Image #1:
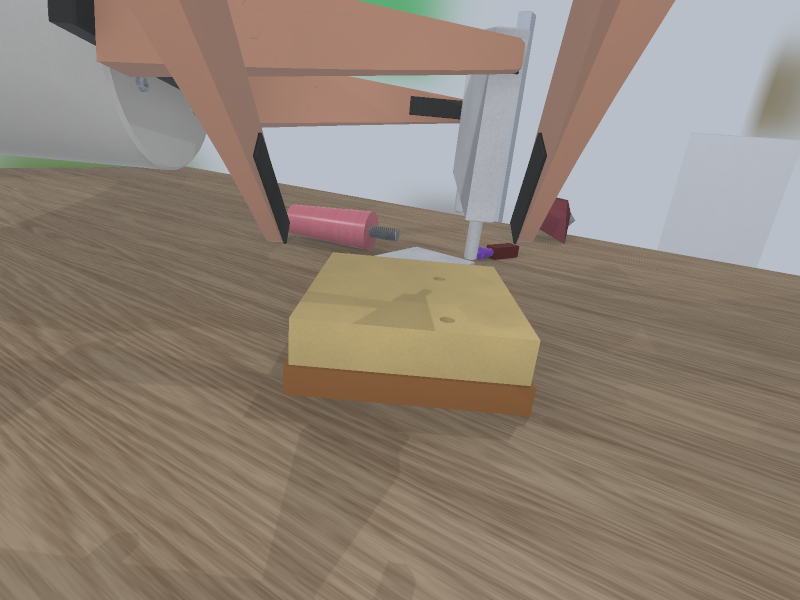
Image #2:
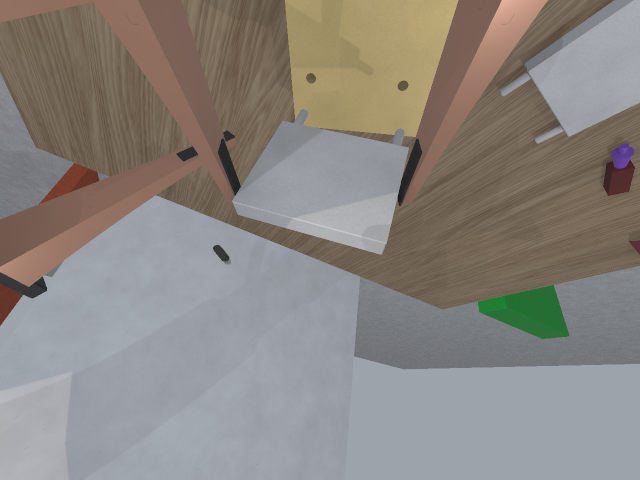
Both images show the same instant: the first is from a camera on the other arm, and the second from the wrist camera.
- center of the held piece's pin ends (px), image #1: (463, 232)
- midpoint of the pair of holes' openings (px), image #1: (442, 296)
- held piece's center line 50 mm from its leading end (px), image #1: (487, 85)
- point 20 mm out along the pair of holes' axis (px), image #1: (448, 247)
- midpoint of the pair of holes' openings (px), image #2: (356, 82)
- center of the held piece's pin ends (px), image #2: (351, 121)
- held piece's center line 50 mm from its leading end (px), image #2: (318, 197)
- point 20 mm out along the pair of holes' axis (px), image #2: (353, 104)
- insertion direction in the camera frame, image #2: [0.14, -0.85, 0.51]
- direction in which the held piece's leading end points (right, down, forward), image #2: [0.31, -0.81, 0.49]
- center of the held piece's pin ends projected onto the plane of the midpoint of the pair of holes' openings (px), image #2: (355, 91)
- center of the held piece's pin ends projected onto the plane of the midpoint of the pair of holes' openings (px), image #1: (454, 297)
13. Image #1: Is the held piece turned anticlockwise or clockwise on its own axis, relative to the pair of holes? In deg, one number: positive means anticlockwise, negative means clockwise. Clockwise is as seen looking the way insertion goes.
0
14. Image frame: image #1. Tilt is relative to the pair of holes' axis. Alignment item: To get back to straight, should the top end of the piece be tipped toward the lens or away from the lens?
The top end should be tipped 10° away from the lens.
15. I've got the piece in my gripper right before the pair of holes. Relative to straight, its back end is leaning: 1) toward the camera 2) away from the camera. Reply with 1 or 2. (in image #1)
1
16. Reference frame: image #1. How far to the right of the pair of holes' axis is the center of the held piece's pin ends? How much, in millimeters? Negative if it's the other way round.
4.7
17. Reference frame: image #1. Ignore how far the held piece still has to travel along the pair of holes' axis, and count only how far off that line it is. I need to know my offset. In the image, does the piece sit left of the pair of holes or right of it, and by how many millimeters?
Right of it, 4.7 mm
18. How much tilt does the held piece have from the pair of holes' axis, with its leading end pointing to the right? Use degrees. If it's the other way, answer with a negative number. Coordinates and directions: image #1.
-1
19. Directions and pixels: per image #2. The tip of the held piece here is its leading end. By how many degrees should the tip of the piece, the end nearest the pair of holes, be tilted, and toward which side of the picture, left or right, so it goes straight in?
10° to the left
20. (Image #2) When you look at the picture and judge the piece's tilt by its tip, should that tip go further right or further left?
The tip should go further left.
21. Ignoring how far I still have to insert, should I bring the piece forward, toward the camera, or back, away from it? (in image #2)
I should bring it forward.
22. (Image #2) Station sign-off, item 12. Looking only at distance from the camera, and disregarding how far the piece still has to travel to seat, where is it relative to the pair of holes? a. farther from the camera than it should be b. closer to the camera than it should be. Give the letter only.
a
